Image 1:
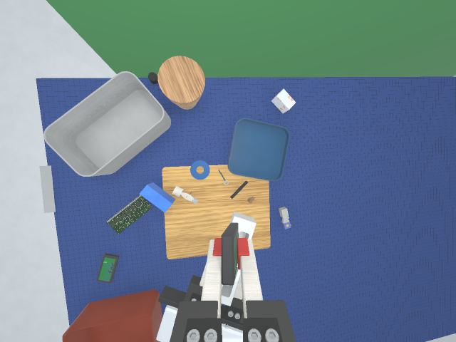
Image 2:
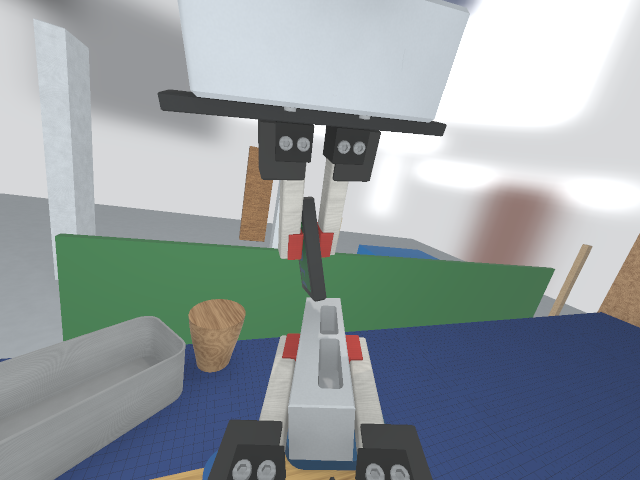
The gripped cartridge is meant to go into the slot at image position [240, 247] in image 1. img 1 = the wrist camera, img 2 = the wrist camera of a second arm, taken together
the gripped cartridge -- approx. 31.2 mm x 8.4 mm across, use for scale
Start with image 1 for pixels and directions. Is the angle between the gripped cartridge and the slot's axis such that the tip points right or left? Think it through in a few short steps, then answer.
Tip at (234, 238)
50 mm back along its center line: (229, 254)
If it were straight, that would be at (236, 263)
The difference has a component of 6.1 px left
At about 1.4 px/mm, that's 6.1 / 1.4 = 4.4 mm
Its back end leans asin(4.4 / 50) = 5° that way, so its tip points right
=> Right

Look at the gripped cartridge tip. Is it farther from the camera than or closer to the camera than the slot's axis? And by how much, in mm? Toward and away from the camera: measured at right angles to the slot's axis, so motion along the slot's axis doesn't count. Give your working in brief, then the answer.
Image 1: tip at (234, 238), slot at (240, 247)
Image 2: tip at (313, 293), slot at (328, 318)
Let g be the gap along the axis, d the offset away from image 1's camera, and s the offset to the right in image 1
s ≈ -4.8 mm
In image 1 it looks -8.6 mm out along the axis: 0.37 g + 0.93 d + 0.03 s = -8.6
In image 2 it looks 15.2 mm out along the axis: 0.86 g - 0.46 d + 0.22 s = 15.2
Solving: g = 11.6 mm, d = -13.7 mm
=> Closer, 13.7 mm

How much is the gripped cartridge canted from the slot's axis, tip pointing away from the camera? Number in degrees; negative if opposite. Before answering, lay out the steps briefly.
Tip at (234, 238)
50 mm back along its center line: (229, 254)
If it were straight, that would be at (236, 263)
The difference has a component of 9.7 px closer to the camera
At about 1.42 px/mm, that's 9.7 / 1.42 = 6.8 mm
Its back end leans asin(6.8 / 50) = 8° that way, so its tip points farther from the camera
=> 8

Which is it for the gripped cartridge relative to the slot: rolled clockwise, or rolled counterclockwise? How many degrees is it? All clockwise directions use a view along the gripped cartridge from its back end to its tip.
Counterclockwise, 19°

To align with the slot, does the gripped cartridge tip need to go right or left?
Right

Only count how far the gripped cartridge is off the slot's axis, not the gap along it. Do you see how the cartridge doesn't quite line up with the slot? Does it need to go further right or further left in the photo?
It needs to go further right.

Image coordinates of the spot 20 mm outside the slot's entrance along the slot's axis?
(241, 255)

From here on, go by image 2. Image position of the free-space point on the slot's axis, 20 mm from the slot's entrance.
(329, 288)

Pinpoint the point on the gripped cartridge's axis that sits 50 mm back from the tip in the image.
(303, 218)

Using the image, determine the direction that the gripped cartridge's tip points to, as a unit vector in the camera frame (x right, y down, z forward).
[0.12, 0.98, 0.12]

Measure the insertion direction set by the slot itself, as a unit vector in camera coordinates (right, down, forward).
[-0.01, 0.98, 0.21]

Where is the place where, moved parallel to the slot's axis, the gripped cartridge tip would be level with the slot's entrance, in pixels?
(313, 309)

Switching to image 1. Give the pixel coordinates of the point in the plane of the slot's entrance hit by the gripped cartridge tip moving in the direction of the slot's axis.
(234, 234)
